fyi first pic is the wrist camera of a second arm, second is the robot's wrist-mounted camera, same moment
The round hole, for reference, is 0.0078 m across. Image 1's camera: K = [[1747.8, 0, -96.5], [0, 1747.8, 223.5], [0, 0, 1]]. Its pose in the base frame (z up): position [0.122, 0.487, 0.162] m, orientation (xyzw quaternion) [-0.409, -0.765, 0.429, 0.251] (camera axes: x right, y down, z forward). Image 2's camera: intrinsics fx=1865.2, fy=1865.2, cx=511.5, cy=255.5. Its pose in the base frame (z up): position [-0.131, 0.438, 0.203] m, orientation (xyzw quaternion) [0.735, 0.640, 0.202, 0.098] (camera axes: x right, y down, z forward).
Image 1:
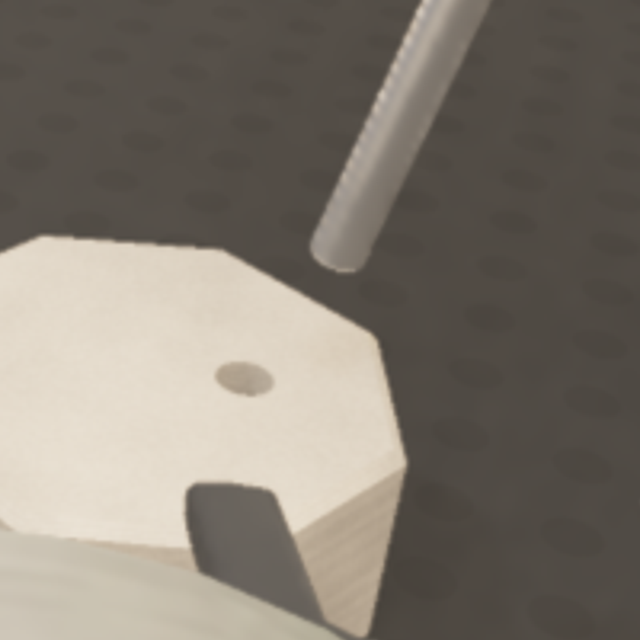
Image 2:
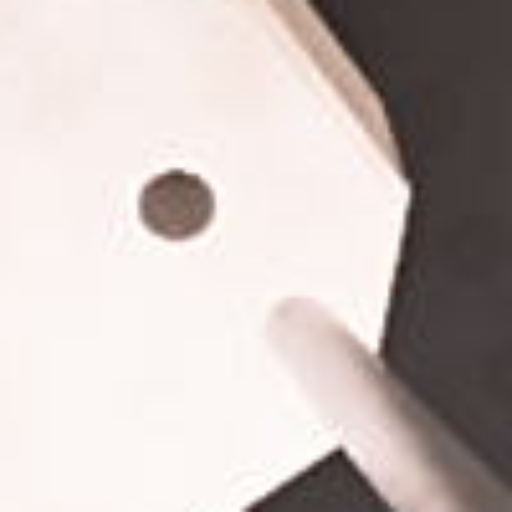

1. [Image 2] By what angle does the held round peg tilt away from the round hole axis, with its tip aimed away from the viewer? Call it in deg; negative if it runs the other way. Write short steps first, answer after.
Tip at (297, 329)
30 mm back along its center line: (395, 439)
If it were straight, that would be at (325, 506)
The difference has a component of 53.4 px toward the viewer
At about 11.68 px/mm, that's 53.4 / 11.68 = 4.6 mm
Its rear end leans asin(4.6 / 30) = 9° that way, so its tip points away from the viewer
Answer: 9
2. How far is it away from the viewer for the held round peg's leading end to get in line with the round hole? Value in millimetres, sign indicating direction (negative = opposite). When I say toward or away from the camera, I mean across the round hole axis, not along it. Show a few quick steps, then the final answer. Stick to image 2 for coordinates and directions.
Image 2: tip at (297, 329), round hole at (176, 206)
Image 1: tip at (334, 258), round hole at (244, 378)
Let g be the gap along the axis, d the offset away from image 2's camera, and s the offset to the right in image 2
s ≈ 10.1 mm
In image 2 it looks 11.1 mm out along the axis: 0.38 g + 0.92 d - 0.07 s = 11.1
In image 1 it looks 16.0 mm out along the axis: 0.83 g - 0.52 d - 0.22 s = 16.0
Solving: g = 23.8 mm, d = 3.0 mm
Answer: -3.0
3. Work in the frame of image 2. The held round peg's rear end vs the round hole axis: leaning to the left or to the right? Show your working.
Tip at (297, 329)
30 mm back along its center line: (395, 439)
If it were straight, that would be at (325, 506)
The difference has a component of 75.3 px to the right
At about 13.54 px/mm, that's 75.3 / 13.54 = 5.6 mm
Its rear end leans asin(5.6 / 30) = 11° that way, so its tip points to the left
Answer: right
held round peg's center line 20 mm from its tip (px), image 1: (403, 113)
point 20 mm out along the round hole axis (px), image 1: (265, 247)
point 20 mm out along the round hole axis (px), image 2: (178, 291)
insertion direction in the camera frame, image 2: [-0.17, -0.40, 0.90]
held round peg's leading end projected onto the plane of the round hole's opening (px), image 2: (281, 225)
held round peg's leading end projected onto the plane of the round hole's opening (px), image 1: (304, 419)
